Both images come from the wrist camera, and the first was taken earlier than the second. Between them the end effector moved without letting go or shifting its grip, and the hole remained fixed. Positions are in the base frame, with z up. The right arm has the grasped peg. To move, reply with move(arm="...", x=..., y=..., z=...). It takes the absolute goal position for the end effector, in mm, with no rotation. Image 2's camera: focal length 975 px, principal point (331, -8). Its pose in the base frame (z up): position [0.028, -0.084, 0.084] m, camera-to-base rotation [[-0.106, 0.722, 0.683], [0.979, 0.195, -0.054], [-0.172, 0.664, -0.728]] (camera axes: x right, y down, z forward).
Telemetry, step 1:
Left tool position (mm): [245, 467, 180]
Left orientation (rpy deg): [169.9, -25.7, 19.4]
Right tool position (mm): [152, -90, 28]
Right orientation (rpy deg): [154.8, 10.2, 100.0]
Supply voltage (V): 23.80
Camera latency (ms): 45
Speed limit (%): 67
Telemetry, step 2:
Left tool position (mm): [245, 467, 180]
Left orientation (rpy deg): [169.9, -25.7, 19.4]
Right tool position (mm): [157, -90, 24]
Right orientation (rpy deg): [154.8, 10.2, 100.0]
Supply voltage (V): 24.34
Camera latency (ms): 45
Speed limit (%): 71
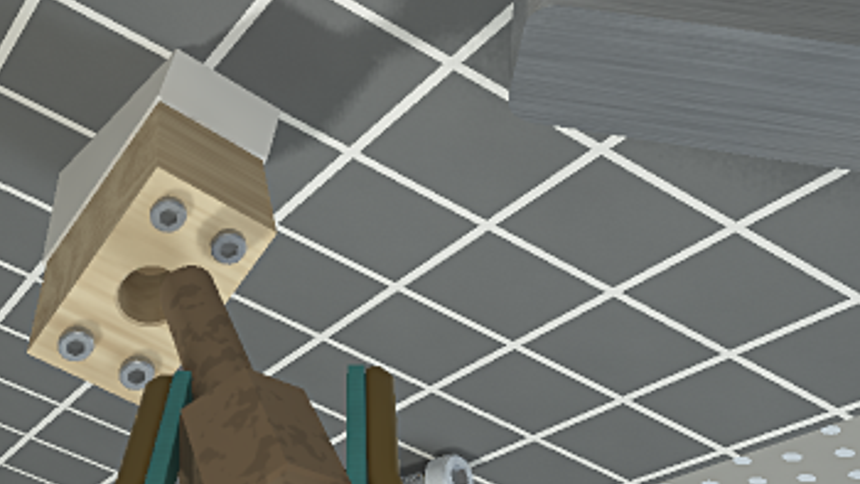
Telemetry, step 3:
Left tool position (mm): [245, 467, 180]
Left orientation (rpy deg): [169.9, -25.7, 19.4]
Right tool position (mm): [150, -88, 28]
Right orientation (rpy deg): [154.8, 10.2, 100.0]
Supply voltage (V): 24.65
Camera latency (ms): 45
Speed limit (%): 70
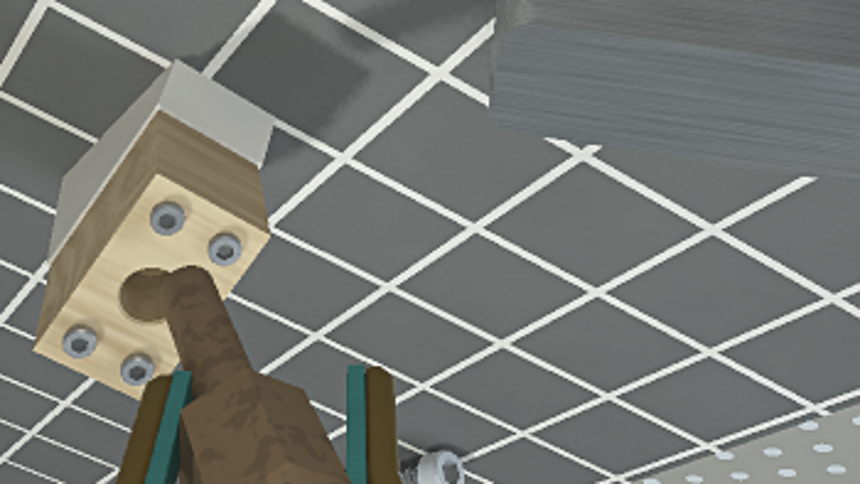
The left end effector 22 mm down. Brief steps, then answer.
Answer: Now at [245, 467, 180]
Move by [0, 0, -22]
x: 245 + 0 = 245
y: 467 + 0 = 467
z: 180 - 22 = 158
=> move(arm="left", x=245, y=467, z=158)
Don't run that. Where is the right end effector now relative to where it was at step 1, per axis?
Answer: [-2, 2, 0]
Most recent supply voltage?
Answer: 24.65 V
